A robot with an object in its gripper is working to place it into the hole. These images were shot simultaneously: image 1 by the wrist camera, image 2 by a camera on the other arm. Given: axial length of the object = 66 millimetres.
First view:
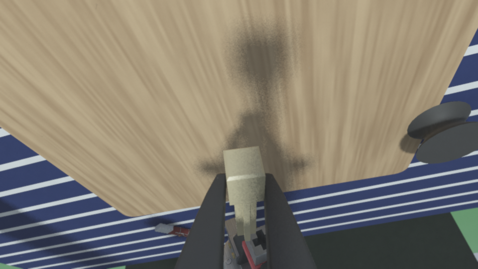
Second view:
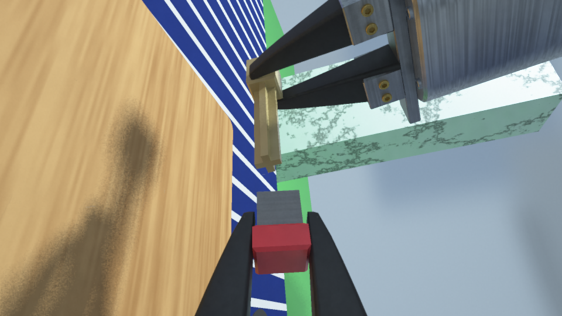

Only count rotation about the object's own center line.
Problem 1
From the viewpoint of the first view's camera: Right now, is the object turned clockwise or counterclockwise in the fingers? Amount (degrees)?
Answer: Counterclockwise, 8°
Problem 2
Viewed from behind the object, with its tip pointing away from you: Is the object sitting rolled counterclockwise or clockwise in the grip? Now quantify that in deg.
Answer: Counterclockwise, 8°
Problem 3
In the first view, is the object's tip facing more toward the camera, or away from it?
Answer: Away
